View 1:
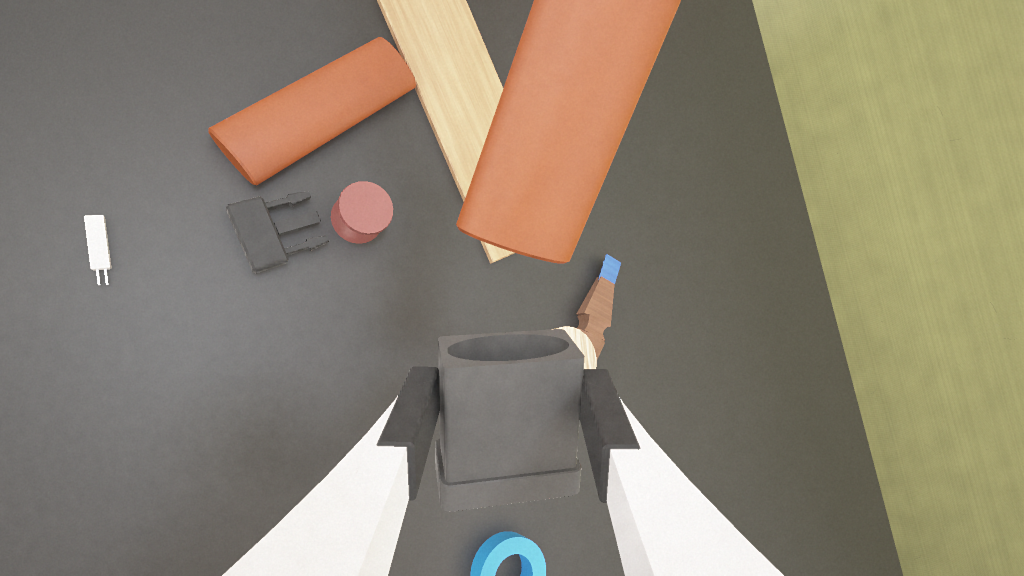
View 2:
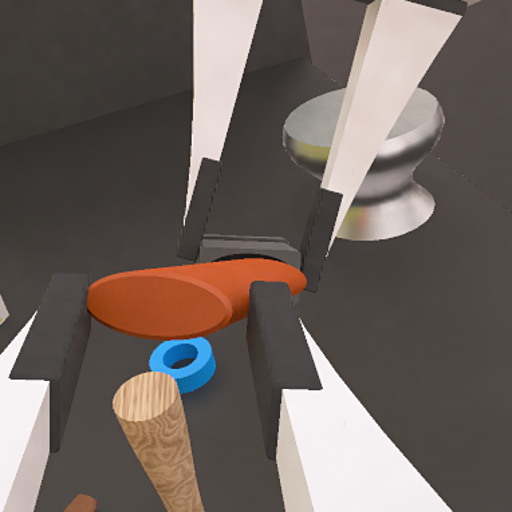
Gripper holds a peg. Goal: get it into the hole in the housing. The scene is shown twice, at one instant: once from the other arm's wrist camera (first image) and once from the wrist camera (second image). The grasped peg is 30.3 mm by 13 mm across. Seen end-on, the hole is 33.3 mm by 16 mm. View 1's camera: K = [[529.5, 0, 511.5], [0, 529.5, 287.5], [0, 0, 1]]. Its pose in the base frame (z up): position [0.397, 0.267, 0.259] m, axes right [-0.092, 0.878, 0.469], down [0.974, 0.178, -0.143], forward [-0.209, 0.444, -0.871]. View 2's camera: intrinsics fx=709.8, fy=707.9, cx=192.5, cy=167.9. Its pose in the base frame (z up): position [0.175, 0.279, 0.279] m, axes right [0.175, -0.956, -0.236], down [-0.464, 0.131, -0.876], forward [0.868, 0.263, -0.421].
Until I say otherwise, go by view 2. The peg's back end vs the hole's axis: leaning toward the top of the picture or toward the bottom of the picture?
Up
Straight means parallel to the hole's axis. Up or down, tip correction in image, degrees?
Up 4.6°
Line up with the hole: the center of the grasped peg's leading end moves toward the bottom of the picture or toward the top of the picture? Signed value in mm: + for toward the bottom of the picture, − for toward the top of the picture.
2.6
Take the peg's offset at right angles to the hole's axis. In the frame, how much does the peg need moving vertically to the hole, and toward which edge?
2.6 mm, toward the bottom edge
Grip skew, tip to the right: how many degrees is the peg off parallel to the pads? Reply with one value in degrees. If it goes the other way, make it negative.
18.7
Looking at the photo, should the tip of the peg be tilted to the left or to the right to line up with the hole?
To the left.
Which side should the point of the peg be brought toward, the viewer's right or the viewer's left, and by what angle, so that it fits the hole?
The viewer's left, 18.5°
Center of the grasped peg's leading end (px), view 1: (513, 246)
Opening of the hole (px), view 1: (509, 346)
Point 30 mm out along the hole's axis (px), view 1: (512, 237)
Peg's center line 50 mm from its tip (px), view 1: (594, 36)
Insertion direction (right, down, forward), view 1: [-0.03, 0.95, 0.33]
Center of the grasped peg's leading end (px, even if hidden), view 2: (260, 278)
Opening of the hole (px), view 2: (249, 275)
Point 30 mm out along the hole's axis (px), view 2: (259, 287)
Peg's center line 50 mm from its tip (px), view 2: (220, 288)
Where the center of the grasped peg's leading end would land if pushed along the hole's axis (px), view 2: (250, 268)
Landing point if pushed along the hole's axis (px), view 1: (510, 351)
